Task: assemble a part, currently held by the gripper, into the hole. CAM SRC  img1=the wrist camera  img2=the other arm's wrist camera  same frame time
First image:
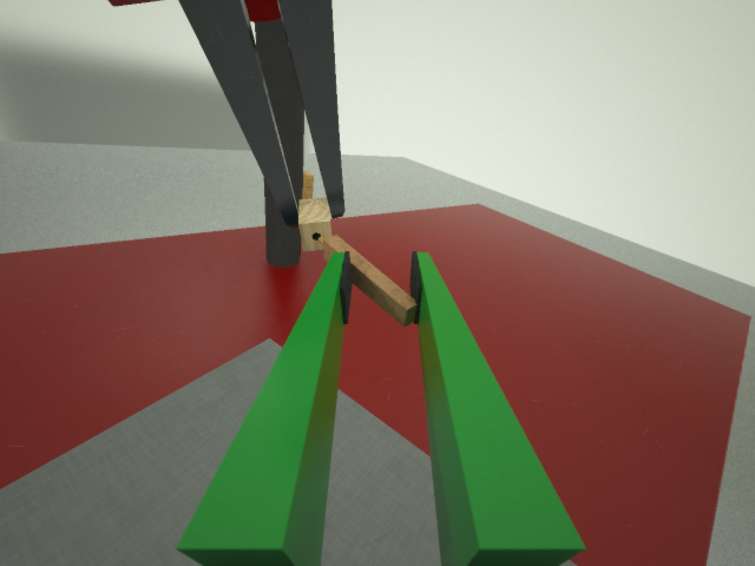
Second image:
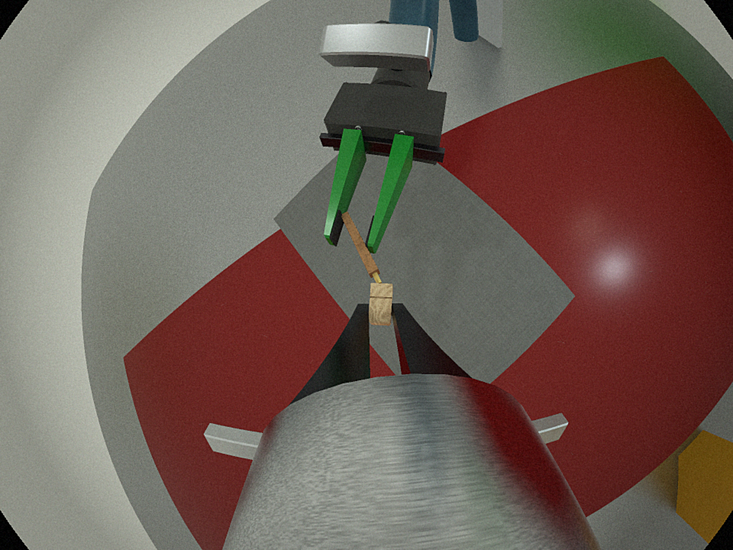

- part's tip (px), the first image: [321, 239]
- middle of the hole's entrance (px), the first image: [316, 236]
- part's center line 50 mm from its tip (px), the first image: [400, 305]
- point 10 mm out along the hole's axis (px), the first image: [317, 249]
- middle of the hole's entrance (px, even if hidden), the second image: [382, 285]
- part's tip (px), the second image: [379, 283]
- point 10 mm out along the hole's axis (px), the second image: [383, 270]
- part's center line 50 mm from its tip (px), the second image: [348, 221]
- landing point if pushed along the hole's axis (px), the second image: [379, 286]
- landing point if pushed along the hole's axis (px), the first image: [321, 237]

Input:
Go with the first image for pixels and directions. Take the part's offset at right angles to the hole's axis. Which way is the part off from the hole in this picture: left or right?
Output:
right

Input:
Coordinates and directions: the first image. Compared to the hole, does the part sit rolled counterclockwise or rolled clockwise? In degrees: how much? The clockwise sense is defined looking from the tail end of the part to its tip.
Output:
Can't tell exactly from this view: somewhere between 30° clockwise and 6° counterclockwise. I'd look again from closer, or from another side.

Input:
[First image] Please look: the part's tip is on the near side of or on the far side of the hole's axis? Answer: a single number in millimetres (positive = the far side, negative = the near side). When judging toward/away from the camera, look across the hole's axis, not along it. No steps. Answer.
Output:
0.4

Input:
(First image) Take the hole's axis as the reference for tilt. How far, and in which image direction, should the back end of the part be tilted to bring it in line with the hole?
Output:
29° to the left

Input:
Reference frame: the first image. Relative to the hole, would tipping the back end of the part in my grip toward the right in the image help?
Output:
No

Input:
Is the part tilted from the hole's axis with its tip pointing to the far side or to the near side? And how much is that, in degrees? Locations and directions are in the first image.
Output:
near side, 1°

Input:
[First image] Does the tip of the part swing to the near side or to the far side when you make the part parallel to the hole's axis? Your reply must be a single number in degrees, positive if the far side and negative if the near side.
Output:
1

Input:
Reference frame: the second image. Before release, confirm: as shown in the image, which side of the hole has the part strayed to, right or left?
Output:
Left

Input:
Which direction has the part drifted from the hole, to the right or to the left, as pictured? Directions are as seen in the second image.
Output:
It has drifted to the left.
